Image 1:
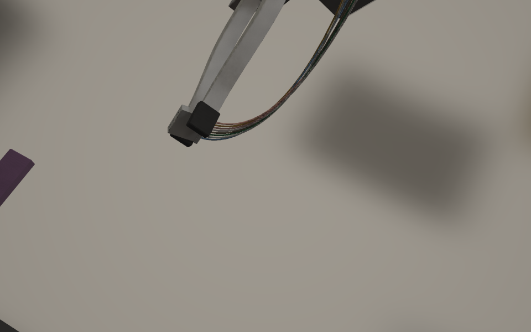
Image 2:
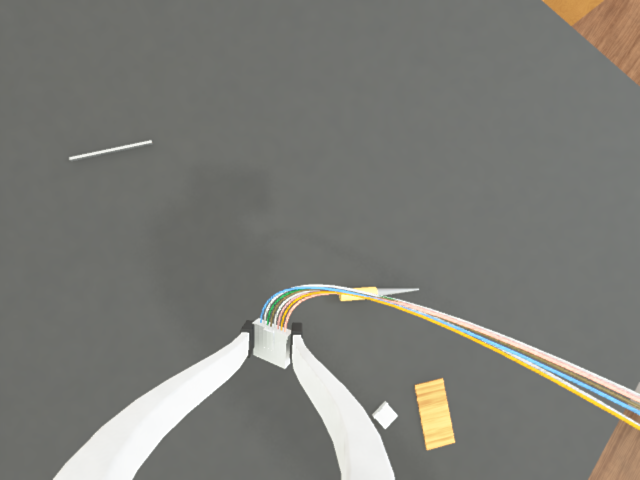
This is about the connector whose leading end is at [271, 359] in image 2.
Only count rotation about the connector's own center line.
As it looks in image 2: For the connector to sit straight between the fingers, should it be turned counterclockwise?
Yes
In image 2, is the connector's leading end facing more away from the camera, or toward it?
Away
